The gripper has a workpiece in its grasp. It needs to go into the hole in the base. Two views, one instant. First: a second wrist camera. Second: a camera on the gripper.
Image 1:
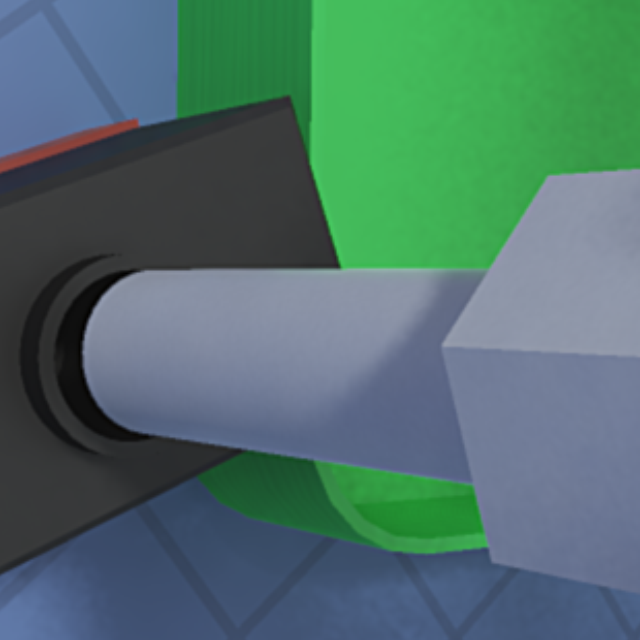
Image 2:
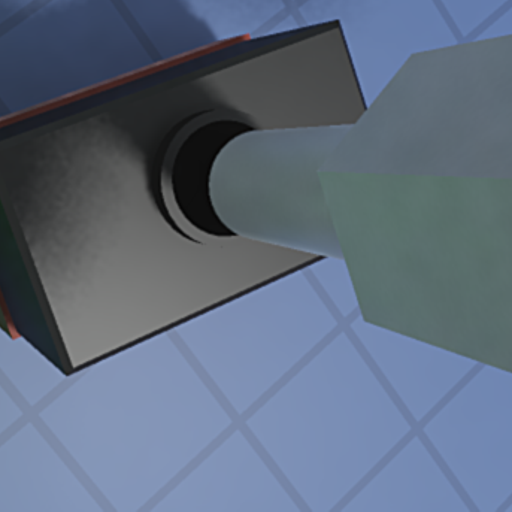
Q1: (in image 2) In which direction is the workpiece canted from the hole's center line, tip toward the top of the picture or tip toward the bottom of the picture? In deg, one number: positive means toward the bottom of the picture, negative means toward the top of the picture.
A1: 0

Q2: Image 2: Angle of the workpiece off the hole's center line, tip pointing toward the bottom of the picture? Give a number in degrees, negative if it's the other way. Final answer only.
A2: 0

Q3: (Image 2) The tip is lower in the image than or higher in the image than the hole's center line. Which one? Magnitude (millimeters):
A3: Lower, 0.6 mm

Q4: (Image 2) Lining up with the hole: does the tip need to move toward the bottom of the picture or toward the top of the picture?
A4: Up
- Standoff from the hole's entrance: 10.2 mm
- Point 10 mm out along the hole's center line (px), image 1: (172, 358)

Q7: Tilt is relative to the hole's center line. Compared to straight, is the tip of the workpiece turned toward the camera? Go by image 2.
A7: No

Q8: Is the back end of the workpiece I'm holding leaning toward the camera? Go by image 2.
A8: Yes.
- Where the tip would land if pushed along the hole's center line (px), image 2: (239, 182)

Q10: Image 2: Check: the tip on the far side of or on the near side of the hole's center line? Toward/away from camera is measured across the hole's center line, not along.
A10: Far side

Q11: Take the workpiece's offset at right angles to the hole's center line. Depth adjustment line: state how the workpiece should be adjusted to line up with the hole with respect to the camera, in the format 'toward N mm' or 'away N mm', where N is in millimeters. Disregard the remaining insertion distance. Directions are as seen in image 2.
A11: toward 2.6 mm
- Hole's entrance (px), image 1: (133, 355)
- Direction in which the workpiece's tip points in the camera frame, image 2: [-0.31, 0.00, 0.95]
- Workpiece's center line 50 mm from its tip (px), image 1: (449, 373)
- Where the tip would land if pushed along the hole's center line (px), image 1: (115, 349)
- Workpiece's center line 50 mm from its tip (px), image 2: (389, 195)
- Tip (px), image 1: (154, 351)
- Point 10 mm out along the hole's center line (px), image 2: (248, 180)
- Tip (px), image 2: (261, 185)
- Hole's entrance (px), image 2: (226, 178)
